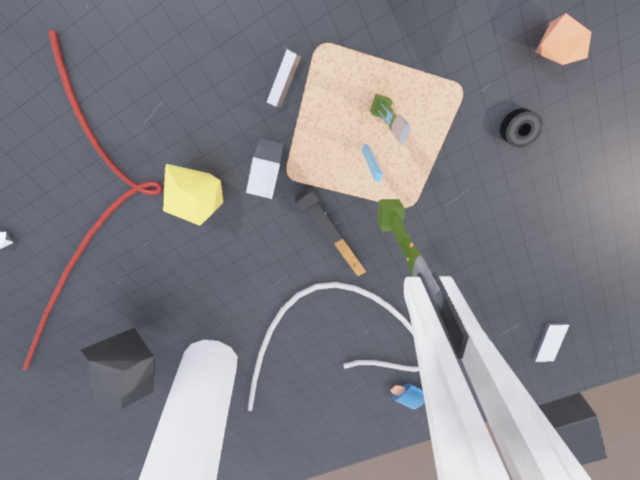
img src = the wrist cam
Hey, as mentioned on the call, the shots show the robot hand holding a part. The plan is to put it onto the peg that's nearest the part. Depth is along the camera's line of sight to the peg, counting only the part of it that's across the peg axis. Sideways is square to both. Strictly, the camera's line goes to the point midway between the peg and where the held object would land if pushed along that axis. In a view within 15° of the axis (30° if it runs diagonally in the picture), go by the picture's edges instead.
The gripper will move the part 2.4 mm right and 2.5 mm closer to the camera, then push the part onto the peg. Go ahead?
Not yet. Twist the part 16° clockwise, as seen from its back end. Then make that move, and push it straight on.
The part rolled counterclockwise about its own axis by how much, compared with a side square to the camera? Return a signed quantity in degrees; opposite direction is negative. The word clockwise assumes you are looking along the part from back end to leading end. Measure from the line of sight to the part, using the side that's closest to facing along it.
-29
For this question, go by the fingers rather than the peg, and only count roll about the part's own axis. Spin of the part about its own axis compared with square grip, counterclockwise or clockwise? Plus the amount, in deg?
0°
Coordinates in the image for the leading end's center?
(388, 210)
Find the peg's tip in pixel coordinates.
(378, 177)
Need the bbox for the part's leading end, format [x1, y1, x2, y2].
[377, 198, 399, 221]
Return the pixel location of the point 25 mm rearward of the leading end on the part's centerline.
(399, 231)
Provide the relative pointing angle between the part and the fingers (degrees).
3
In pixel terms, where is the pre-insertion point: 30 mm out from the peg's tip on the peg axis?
(387, 197)
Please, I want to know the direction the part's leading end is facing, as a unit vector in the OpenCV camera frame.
[-0.04, -0.48, 0.87]
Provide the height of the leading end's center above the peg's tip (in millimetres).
38.6
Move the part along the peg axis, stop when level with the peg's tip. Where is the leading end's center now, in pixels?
(376, 182)
